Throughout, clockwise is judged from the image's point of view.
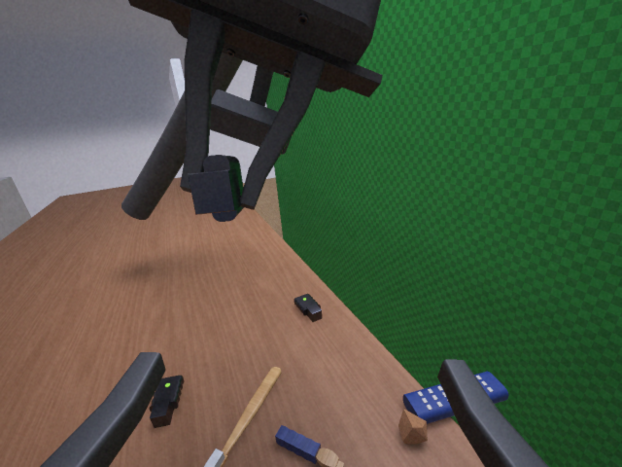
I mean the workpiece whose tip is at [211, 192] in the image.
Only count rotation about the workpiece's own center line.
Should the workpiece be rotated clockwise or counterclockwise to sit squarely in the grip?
Clockwise
